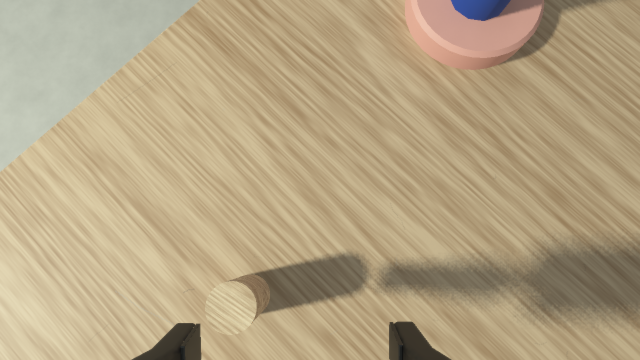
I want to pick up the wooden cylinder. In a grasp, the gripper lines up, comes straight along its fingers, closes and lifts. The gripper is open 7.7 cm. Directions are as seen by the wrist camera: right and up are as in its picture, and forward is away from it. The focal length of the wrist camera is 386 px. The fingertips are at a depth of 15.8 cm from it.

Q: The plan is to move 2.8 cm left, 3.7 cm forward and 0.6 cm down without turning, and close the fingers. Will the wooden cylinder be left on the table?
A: No.

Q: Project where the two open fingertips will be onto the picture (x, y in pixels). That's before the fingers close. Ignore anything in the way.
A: (168, 322) and (321, 321)

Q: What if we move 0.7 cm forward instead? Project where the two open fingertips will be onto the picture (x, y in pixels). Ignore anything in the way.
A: (205, 334) and (386, 333)

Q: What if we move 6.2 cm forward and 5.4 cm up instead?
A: (234, 201) and (369, 201)

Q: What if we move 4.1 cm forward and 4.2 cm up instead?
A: (225, 226) and (374, 225)

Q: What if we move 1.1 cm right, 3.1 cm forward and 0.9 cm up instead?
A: (244, 295) and (400, 294)

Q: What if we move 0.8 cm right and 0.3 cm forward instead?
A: (223, 337) and (407, 336)
